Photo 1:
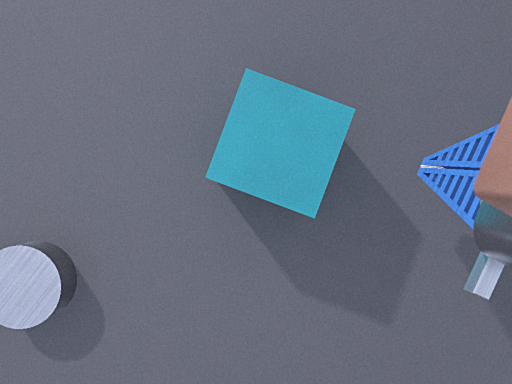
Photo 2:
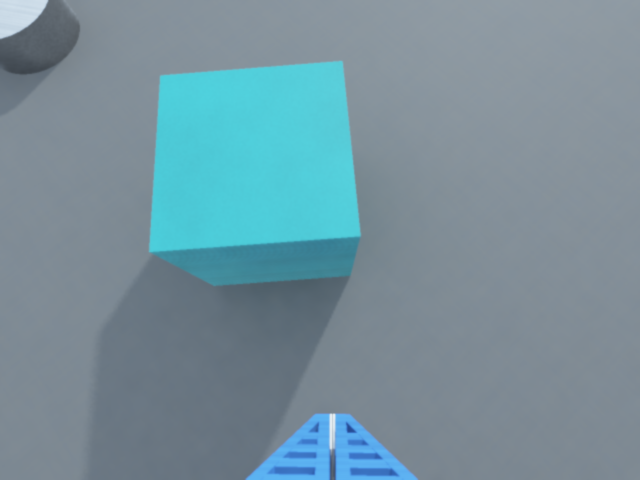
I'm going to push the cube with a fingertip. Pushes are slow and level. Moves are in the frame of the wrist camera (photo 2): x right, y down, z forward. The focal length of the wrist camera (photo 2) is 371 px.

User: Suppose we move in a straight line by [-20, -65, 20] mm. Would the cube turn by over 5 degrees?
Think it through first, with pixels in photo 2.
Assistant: The push goes from [332, 434] to [274, 216].
In photo 2, it goes mostly up.
The center of mass is at [268, 189]. Projected to the push's height, it's at [265, 180].
The push's line passes through the center of mass.
Pushing up, through the center of mass, slides it with almost no turn.
Answer: No.

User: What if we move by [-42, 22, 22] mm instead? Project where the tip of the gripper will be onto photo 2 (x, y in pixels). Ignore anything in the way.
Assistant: [210, 463]

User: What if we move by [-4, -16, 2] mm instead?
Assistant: [320, 376]

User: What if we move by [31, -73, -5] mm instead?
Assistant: [444, 182]
